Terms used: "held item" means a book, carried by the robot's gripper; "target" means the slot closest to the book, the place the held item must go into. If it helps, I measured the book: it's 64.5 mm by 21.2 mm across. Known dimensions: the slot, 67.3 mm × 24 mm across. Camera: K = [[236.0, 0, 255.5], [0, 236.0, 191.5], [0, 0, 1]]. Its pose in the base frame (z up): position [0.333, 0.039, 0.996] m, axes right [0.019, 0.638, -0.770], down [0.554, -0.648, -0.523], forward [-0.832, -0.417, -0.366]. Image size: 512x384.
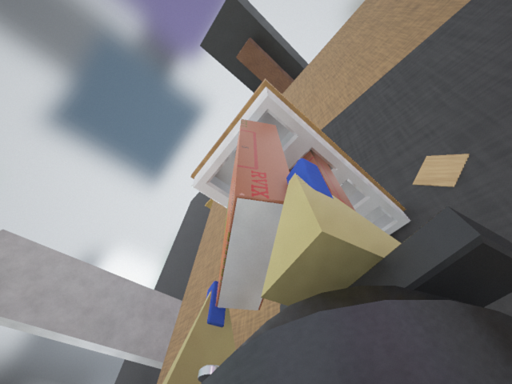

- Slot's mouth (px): [249, 161]
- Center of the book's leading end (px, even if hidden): [249, 168]
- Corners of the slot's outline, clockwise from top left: [267, 113], [294, 136], [234, 199], [209, 183]
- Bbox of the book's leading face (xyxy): [228, 119, 274, 207]
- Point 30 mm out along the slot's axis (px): [249, 182]
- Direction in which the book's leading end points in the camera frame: [-0.03, -0.56, 0.83]
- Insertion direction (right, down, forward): [-0.02, -0.55, 0.83]
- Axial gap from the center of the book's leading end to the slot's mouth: 10.4 mm
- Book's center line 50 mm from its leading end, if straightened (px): [248, 215]
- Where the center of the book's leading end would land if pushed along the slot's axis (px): [249, 161]

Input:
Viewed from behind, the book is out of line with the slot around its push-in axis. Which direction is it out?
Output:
Counterclockwise

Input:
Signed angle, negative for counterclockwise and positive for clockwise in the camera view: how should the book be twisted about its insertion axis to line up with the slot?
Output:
29°

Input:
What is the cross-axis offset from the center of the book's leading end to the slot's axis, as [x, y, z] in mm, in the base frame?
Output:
[0.0, 0.4, 0.1]

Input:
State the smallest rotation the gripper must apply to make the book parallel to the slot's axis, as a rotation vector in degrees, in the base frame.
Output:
[0, -1, 0]

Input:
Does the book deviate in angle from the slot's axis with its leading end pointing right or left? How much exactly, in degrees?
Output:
0 degrees

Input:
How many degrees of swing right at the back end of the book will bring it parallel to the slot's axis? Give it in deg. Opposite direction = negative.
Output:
0

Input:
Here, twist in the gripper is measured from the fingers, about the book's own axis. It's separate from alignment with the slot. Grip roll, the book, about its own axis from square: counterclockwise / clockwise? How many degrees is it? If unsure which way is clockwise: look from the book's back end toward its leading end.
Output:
Counterclockwise, 17 degrees
